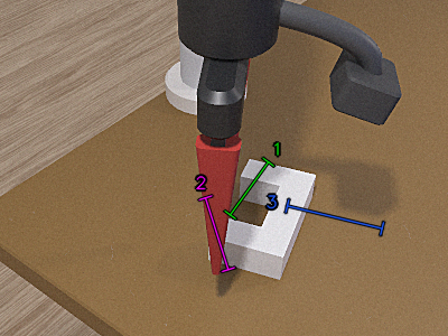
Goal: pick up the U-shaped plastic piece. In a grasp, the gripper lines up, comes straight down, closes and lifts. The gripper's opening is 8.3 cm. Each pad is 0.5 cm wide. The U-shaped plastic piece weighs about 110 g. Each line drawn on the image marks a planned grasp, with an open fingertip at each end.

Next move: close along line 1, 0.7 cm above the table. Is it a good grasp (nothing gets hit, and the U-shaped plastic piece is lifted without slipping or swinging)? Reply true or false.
true
